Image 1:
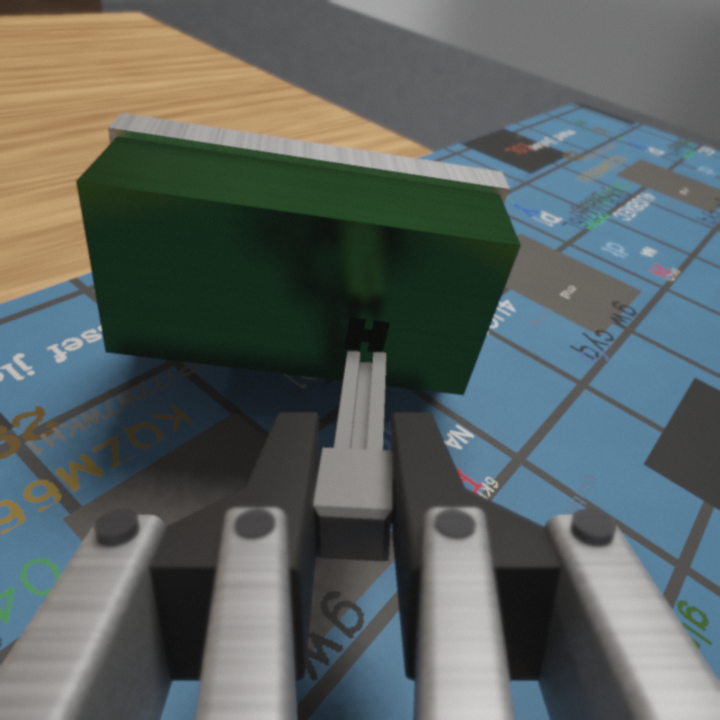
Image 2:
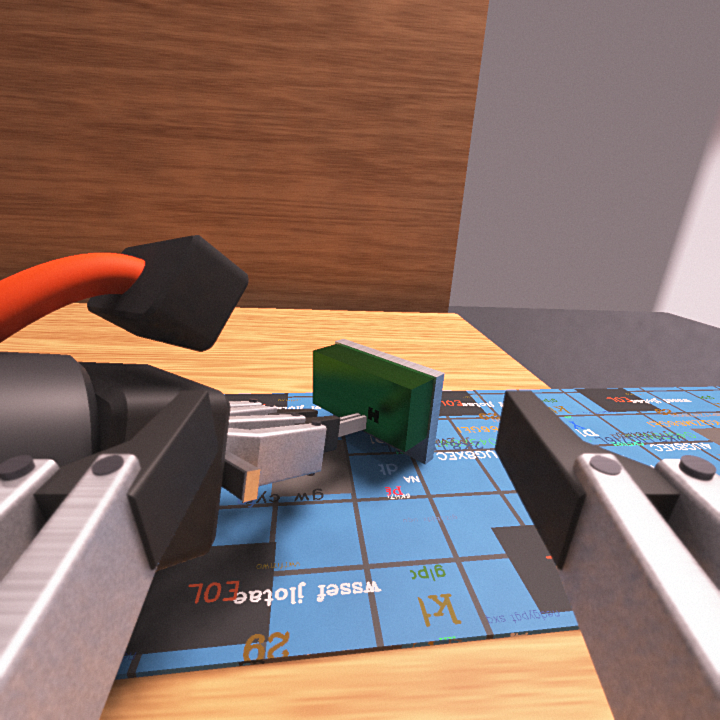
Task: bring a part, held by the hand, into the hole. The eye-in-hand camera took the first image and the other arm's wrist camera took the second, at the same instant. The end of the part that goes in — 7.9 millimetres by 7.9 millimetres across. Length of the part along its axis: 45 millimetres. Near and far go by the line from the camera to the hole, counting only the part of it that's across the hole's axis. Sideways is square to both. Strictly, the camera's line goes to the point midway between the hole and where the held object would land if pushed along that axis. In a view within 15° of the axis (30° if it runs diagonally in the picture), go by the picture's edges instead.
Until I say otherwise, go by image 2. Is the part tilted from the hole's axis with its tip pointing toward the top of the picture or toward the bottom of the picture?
down
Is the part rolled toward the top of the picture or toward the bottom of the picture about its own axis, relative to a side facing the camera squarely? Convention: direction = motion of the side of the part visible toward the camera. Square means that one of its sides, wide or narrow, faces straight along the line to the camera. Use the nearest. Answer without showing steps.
down
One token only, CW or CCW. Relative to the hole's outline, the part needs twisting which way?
CW
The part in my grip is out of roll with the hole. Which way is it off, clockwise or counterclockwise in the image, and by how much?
Counterclockwise, by 9°.
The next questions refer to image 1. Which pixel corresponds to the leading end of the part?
[366, 368]
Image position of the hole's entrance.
[366, 335]
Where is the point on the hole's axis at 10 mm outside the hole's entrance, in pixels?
[366, 364]
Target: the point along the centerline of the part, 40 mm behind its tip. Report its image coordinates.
[354, 512]
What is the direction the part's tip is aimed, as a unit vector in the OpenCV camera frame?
[0.06, -0.54, 0.84]
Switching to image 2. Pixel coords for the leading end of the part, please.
[361, 420]
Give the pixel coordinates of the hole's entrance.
[373, 415]
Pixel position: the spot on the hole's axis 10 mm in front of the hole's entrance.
[362, 420]
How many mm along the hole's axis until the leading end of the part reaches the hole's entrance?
11.0 mm
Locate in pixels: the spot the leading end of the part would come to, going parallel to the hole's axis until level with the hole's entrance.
[373, 415]
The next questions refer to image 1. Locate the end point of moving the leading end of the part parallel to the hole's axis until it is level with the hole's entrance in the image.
[366, 335]
